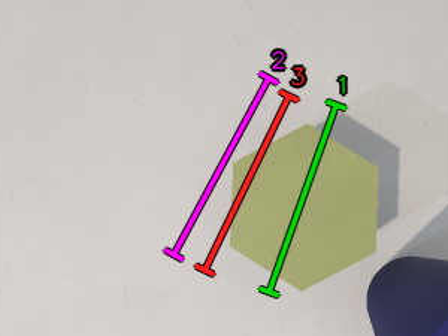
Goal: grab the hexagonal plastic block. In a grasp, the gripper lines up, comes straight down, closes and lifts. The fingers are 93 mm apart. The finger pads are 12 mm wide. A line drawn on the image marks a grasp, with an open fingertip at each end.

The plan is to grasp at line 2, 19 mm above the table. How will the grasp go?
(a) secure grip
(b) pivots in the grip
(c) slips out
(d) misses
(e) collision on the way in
d
